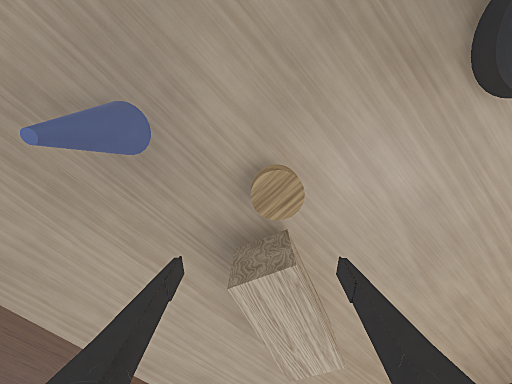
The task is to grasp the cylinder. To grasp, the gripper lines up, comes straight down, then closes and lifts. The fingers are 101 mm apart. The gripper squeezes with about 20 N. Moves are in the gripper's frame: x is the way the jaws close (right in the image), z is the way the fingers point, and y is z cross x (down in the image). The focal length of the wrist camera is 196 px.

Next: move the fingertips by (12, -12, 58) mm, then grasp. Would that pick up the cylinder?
Yes

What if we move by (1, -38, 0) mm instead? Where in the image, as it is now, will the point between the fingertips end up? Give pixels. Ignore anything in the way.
(261, 213)

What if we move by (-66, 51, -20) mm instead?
(159, 348)
